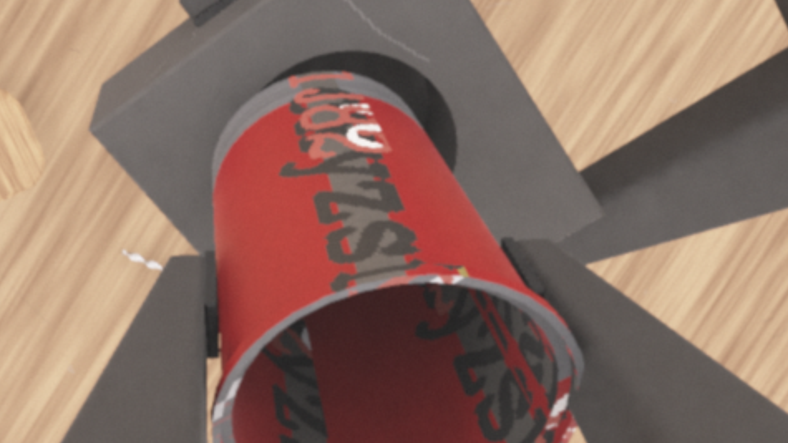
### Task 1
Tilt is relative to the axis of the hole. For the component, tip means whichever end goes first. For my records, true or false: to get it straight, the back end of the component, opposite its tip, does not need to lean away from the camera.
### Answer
True
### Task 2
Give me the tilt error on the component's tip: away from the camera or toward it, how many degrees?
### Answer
Toward the camera, 6.7°
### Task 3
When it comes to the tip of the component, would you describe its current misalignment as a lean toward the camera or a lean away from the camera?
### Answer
Toward
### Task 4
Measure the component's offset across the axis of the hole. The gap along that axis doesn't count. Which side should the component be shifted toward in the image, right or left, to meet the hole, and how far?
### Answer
Right, 5 mm
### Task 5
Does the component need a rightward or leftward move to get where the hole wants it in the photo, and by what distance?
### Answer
Rightward, 5 mm
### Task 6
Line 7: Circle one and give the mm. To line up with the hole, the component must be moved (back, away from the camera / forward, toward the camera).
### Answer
Back, away from the camera, 2 mm
